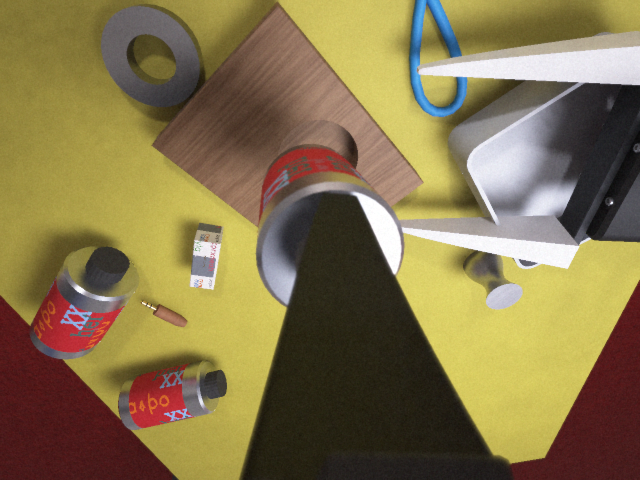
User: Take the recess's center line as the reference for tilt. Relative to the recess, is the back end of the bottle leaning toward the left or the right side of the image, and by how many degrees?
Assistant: Toward the right side, 4 degrees
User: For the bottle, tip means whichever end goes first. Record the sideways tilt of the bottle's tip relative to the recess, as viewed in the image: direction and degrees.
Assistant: Left, 4°
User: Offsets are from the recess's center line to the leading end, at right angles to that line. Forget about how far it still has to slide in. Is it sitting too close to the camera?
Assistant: Yes
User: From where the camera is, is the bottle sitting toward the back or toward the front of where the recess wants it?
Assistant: front
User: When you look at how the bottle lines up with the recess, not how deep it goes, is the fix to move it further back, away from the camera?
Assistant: Yes
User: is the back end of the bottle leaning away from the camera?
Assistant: no
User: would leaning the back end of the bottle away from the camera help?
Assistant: yes
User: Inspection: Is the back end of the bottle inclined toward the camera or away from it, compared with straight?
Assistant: The back end is inclined 14° toward the camera.
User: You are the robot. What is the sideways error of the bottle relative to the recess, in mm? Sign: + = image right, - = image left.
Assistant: -7.9 mm
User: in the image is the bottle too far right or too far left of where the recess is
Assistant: too far left
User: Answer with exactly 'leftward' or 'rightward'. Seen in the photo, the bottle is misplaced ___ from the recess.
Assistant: leftward
